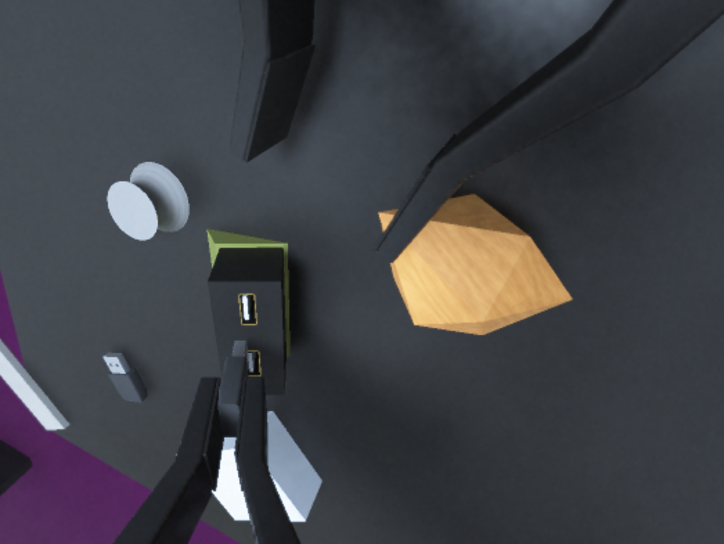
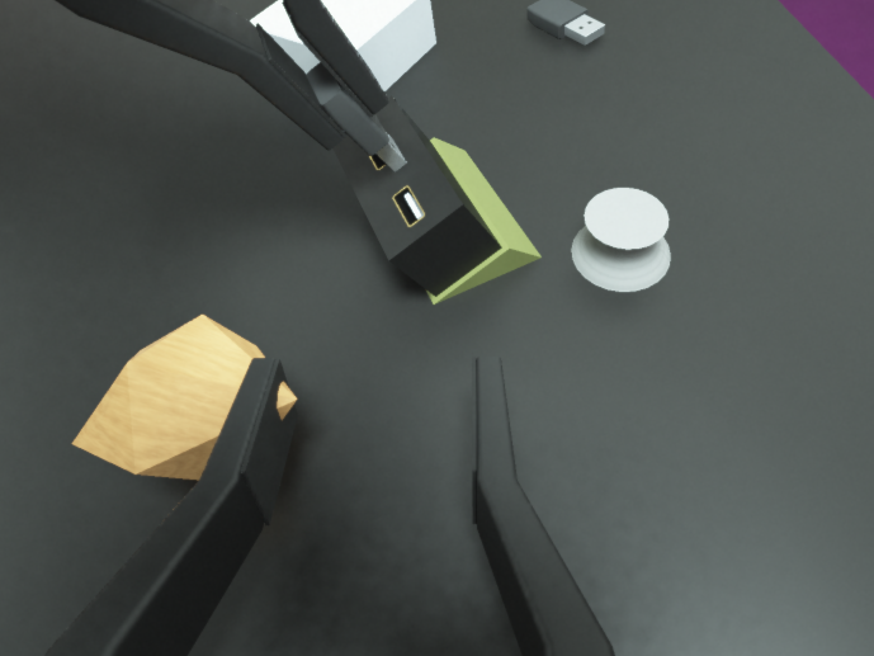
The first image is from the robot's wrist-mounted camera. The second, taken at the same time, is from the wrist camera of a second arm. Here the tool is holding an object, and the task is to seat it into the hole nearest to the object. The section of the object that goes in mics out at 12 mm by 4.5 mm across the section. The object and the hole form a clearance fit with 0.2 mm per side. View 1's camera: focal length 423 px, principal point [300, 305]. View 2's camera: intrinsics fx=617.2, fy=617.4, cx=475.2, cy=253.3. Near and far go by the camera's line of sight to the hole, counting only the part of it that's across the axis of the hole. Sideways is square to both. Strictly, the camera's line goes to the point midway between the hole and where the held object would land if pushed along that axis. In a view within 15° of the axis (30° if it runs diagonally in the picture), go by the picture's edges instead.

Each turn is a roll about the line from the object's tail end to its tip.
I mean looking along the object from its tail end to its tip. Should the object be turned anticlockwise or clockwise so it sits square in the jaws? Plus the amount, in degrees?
0.7° anticlockwise
